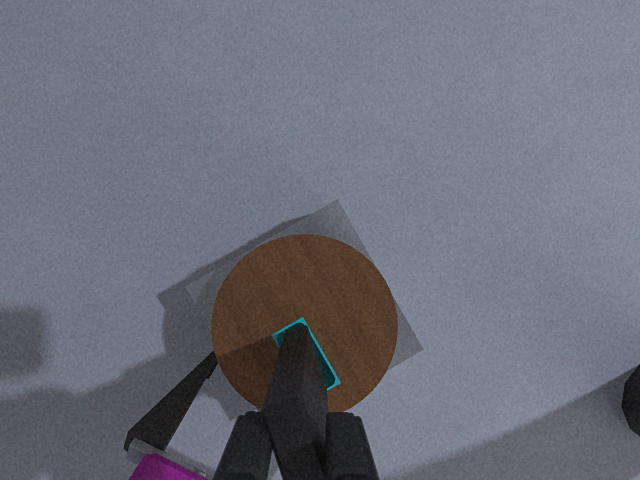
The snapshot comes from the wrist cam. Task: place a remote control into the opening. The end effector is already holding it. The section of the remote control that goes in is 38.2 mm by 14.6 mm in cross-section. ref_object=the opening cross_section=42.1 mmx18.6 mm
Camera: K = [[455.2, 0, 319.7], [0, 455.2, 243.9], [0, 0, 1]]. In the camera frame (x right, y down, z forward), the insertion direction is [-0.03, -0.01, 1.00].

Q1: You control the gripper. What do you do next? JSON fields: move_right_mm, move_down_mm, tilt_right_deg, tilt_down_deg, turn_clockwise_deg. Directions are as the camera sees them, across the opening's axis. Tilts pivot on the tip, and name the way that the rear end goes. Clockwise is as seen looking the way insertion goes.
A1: {"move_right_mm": 0.5, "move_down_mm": 0.6, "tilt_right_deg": 1, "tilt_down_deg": -1, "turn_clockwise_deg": -12}
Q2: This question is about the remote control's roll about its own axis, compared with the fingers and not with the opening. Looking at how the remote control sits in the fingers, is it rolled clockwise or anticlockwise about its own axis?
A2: anticlockwise
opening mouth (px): (306, 359)
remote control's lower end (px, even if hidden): (305, 358)
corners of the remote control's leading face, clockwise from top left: (286, 332), (305, 326), (324, 383), (305, 389)
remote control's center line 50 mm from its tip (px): (303, 387)
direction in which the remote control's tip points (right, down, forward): [-0.01, -0.03, 1.00]
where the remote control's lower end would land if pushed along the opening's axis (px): (305, 358)
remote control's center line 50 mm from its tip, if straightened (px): (304, 385)
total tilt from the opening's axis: 1°
